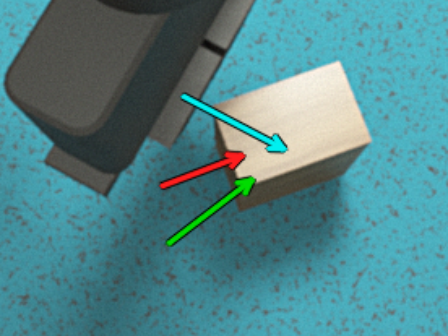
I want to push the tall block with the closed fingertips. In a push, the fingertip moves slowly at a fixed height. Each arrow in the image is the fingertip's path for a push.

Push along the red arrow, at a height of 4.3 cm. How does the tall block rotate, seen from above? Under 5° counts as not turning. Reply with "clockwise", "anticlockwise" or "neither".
neither
